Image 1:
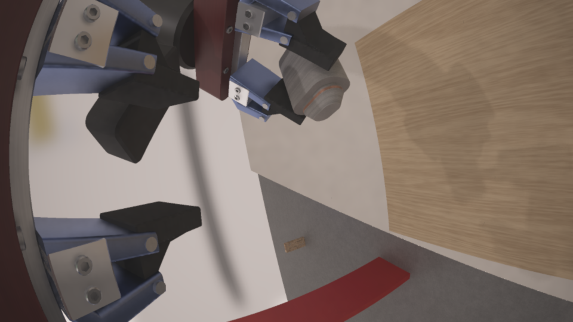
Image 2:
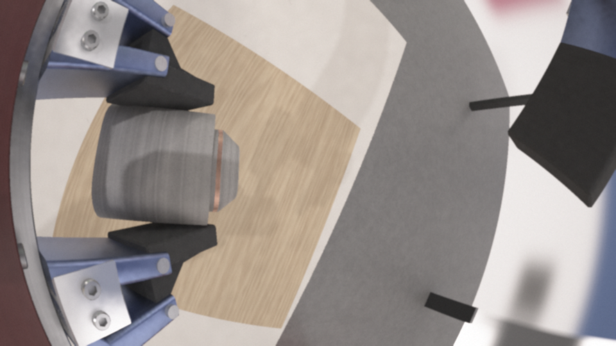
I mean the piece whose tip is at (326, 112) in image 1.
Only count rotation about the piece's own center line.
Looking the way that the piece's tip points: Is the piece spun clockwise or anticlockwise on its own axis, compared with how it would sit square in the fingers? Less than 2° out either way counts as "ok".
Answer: anticlockwise
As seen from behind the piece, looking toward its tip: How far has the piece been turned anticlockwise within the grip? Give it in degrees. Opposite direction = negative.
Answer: +11
